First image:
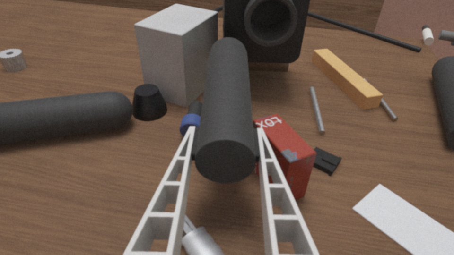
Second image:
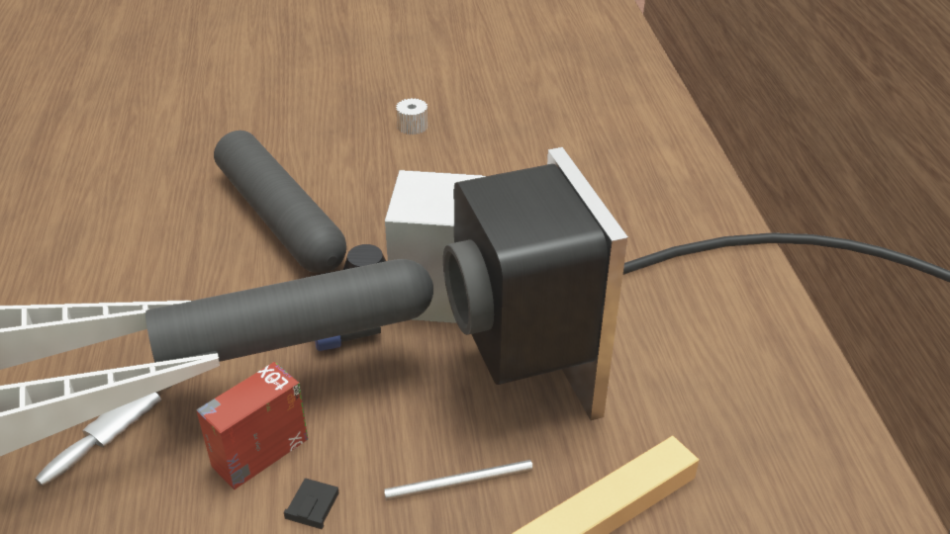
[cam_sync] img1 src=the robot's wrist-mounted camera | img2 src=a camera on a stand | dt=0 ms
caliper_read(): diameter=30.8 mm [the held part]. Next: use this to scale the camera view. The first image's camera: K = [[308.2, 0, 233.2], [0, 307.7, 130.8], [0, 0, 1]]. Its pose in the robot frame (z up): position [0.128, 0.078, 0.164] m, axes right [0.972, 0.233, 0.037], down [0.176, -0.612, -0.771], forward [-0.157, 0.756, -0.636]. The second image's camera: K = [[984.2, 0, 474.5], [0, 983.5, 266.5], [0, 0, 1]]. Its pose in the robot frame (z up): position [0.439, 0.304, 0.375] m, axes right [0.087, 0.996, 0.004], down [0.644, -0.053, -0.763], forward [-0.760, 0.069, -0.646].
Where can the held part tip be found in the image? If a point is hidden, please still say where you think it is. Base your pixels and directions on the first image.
x=228, y=49
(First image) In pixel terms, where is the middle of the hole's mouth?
x=271, y=21
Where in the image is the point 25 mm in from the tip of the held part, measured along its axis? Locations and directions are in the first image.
x=228, y=62
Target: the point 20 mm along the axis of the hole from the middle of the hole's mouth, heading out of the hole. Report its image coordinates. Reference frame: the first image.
x=273, y=31
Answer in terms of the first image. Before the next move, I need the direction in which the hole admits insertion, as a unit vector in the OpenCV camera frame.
[0.00, -0.64, 0.77]
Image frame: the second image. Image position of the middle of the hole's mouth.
x=456, y=289
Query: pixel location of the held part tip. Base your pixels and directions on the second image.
x=431, y=283
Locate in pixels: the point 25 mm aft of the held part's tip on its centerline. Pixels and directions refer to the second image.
x=382, y=294
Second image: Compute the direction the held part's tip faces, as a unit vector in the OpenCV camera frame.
[0.95, -0.20, 0.25]
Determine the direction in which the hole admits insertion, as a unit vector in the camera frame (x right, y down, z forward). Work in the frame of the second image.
[0.95, -0.20, 0.24]
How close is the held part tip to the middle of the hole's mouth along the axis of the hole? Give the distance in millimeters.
2.3 mm
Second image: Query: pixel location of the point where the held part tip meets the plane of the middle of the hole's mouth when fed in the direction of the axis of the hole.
x=436, y=282
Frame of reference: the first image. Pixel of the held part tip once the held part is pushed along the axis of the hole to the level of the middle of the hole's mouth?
x=228, y=47
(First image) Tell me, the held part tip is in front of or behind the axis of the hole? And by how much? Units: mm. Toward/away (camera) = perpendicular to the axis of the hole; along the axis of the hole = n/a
17.6 mm behind
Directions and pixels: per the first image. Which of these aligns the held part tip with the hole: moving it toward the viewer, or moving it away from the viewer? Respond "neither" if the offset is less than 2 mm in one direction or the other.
Toward
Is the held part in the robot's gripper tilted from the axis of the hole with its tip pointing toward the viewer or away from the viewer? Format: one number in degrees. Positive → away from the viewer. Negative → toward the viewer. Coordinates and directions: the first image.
0
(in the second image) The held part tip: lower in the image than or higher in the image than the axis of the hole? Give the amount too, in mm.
5.4 mm higher
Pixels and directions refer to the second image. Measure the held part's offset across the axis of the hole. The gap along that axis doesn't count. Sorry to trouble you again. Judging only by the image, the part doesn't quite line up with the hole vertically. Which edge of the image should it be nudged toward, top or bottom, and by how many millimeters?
Bottom, 5.4 mm
